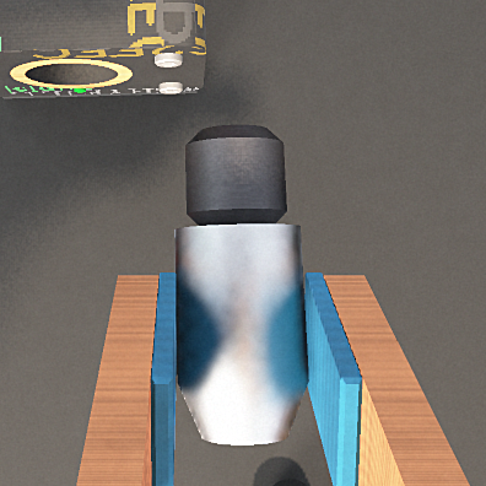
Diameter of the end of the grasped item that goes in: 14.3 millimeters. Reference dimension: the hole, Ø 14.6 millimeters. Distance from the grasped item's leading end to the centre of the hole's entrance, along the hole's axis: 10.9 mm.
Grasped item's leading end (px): (233, 130)
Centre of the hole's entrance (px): (71, 74)
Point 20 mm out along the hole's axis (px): (71, 202)
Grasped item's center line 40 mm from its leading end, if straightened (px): (246, 424)
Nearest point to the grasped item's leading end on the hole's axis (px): (71, 143)
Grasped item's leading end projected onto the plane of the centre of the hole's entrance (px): (230, 59)

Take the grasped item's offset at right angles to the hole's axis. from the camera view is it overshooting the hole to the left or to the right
to the right

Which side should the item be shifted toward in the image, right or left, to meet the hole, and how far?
Left, 24.4 mm

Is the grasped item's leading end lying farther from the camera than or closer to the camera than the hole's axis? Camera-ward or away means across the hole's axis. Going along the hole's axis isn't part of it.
Closer

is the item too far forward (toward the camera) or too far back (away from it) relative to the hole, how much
too far forward, 7.7 mm

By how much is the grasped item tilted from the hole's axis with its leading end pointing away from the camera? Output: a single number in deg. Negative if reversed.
0

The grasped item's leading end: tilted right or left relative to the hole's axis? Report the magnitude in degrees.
0°
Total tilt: 0°
